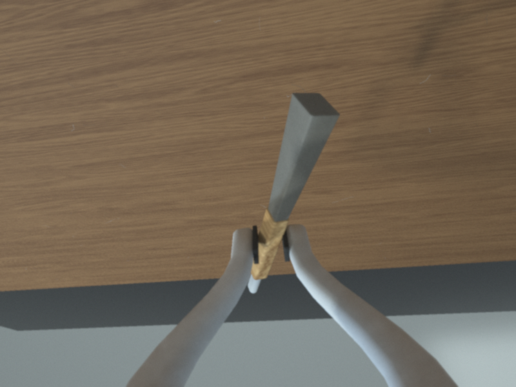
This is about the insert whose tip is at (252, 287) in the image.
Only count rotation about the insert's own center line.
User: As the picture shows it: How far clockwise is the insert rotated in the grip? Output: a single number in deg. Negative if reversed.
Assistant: -19
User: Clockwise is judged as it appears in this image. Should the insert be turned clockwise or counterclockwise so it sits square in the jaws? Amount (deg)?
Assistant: clockwise, 19°
